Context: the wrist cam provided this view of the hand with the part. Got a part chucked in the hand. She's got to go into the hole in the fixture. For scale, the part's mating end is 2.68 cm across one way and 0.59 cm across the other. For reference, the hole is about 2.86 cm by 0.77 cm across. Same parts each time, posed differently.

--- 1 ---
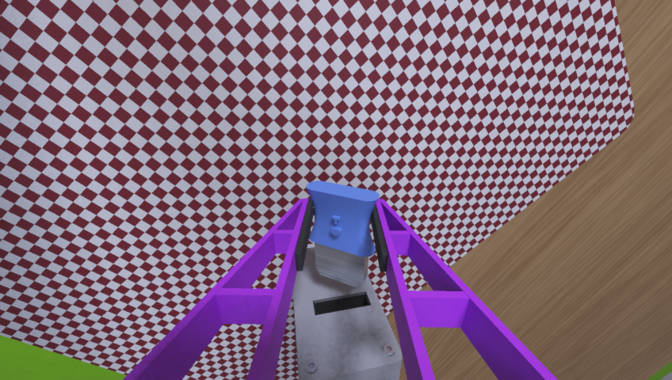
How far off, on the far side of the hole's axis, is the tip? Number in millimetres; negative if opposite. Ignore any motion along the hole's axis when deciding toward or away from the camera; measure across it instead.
2.0

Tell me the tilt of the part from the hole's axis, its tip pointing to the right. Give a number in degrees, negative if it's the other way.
0

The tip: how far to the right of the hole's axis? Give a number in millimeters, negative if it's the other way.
-0.3

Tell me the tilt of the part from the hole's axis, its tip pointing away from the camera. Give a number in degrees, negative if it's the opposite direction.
0

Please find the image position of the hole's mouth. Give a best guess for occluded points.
x=341, y=302

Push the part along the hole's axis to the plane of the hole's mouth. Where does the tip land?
x=341, y=299

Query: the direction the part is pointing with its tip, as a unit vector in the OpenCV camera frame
[0.00, 0.91, 0.42]

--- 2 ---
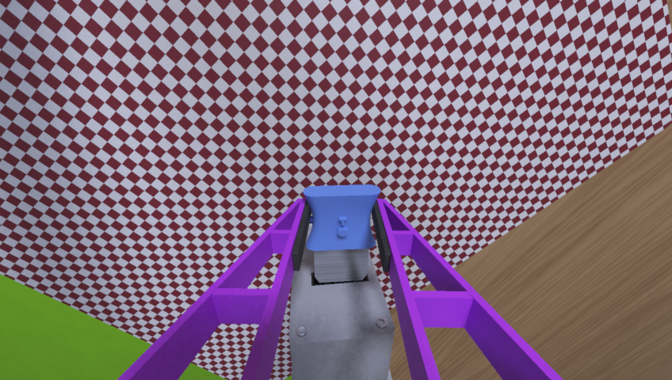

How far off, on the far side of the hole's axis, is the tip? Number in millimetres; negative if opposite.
-3.2

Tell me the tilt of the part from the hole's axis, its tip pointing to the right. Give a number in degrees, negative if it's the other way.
0

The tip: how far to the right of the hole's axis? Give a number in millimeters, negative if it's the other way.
0.4

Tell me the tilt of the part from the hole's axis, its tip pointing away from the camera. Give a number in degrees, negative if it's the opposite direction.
0

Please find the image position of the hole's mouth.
x=339, y=276

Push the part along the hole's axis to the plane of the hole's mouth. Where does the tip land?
x=340, y=281

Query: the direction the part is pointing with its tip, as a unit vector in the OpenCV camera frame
[-0.01, 0.90, 0.43]

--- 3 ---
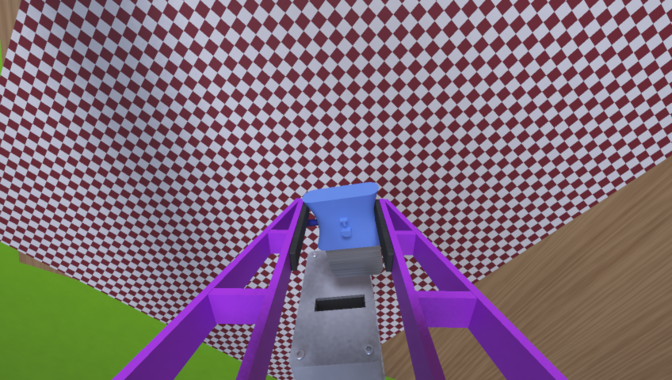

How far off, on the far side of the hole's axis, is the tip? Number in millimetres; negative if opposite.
-6.9

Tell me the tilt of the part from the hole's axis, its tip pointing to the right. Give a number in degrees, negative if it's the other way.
4

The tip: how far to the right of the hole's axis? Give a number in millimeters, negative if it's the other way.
13.5

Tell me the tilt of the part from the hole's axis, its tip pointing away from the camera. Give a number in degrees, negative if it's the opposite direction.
4

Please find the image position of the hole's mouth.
x=339, y=302

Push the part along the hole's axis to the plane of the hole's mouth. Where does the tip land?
x=363, y=308

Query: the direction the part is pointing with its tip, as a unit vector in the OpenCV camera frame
[0.21, 0.84, 0.49]

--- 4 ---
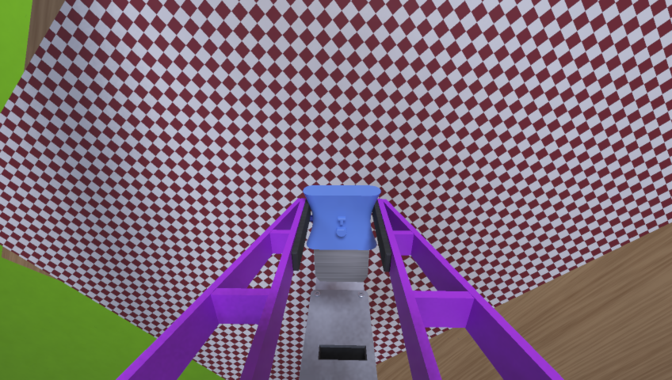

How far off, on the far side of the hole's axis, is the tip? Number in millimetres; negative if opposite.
-2.4

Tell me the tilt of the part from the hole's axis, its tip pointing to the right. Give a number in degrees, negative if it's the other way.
0

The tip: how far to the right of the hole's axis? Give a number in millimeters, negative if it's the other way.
-1.1

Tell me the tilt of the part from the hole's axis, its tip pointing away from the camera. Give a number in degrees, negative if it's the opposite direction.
0

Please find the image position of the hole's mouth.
x=342, y=352

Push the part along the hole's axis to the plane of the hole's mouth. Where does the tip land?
x=340, y=356

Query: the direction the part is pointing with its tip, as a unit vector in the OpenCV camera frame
[0.00, 0.91, 0.42]

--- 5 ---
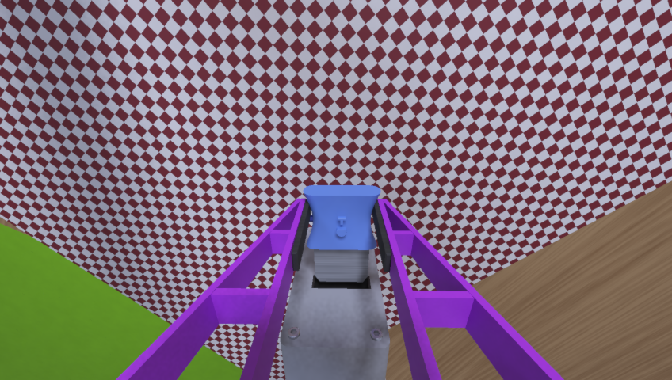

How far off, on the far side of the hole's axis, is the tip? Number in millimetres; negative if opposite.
0.0

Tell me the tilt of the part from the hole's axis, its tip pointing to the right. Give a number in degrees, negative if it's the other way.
0

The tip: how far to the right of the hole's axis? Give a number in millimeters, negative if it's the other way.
0.0

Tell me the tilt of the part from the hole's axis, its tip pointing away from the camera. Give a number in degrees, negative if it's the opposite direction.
0

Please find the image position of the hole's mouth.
x=341, y=281

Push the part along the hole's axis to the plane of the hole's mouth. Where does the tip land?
x=341, y=281

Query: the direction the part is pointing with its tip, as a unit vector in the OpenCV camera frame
[0.00, 0.91, 0.42]
